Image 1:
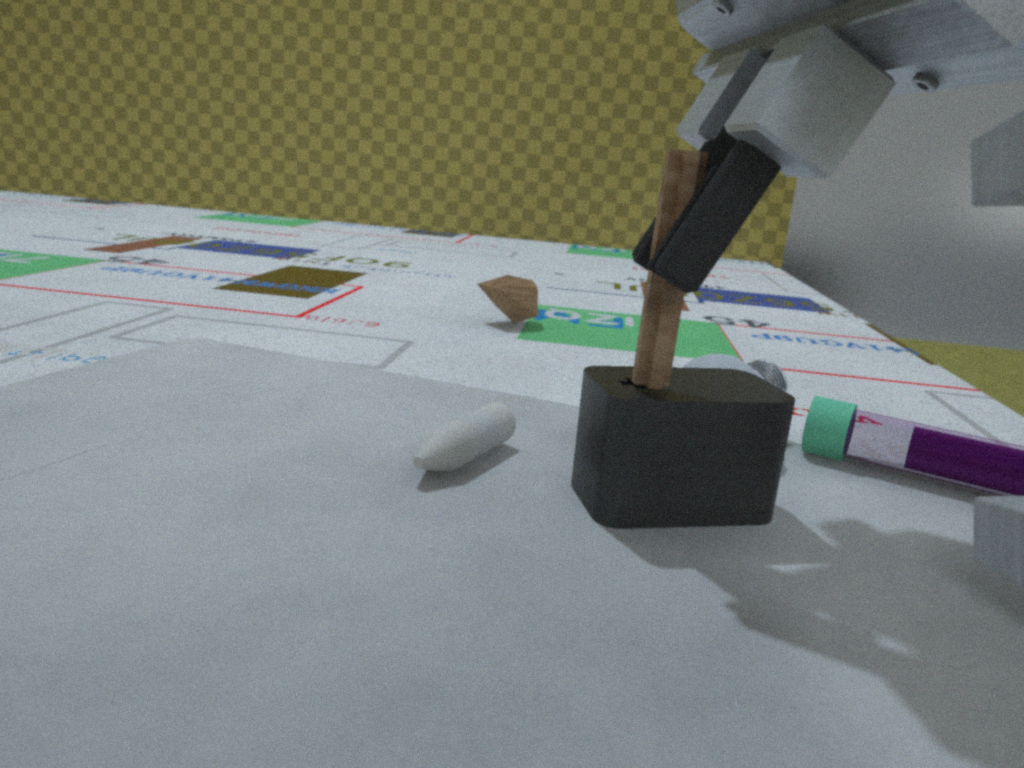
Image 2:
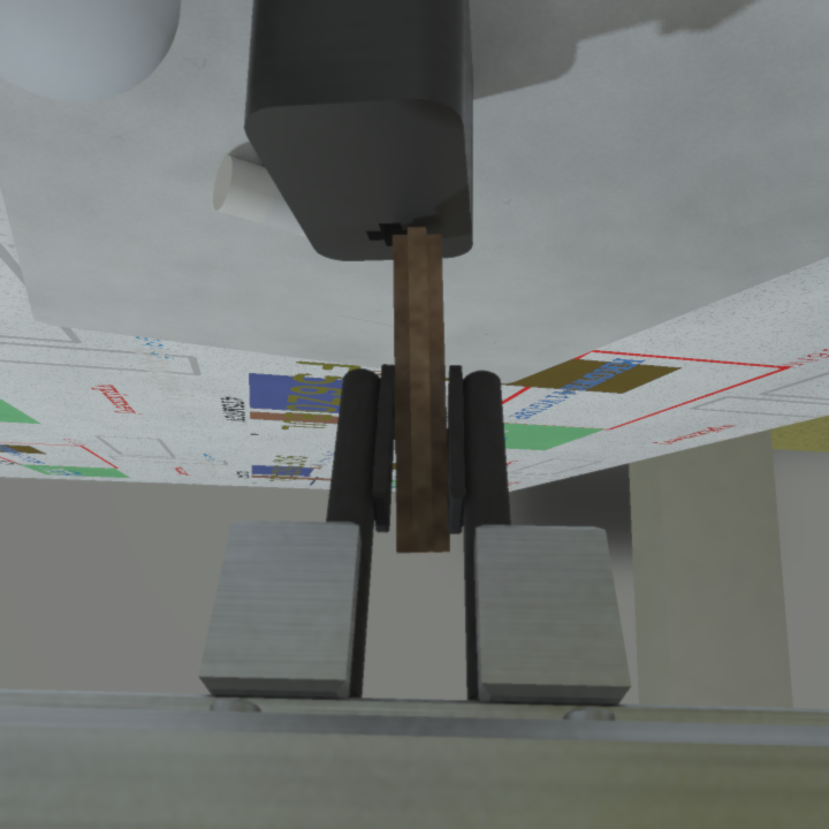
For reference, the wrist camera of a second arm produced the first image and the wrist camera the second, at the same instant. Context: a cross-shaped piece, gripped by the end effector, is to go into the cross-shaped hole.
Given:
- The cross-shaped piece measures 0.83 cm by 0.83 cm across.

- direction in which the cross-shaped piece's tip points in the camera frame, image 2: [-0.02, -0.98, 0.21]
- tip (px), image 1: (650, 383)
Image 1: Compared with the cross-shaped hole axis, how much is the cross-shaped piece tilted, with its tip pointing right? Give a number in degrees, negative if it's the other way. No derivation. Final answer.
-1
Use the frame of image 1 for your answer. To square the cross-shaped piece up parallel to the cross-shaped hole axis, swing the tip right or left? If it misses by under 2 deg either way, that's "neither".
neither
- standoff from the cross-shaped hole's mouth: 1.4 mm
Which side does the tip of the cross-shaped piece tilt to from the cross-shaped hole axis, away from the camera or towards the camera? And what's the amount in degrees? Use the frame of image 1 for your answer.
2 deg away
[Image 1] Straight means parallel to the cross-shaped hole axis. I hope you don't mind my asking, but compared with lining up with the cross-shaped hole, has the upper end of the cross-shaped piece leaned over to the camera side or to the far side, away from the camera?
Camera side
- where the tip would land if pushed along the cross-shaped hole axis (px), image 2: (417, 230)
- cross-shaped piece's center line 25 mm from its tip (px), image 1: (666, 278)
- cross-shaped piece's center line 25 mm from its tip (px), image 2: (420, 380)
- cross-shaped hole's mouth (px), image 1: (637, 383)
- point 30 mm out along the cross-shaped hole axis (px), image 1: (654, 259)
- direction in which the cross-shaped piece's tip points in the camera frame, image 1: [-0.09, 0.94, 0.31]
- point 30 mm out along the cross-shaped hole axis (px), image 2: (388, 403)
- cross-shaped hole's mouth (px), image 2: (393, 235)
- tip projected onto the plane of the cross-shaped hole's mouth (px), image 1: (649, 388)
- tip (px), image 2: (417, 238)
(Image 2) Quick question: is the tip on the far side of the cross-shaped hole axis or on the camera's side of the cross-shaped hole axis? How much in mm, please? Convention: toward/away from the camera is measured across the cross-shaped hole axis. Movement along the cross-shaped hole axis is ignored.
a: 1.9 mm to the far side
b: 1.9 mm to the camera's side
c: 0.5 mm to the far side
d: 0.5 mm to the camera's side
b
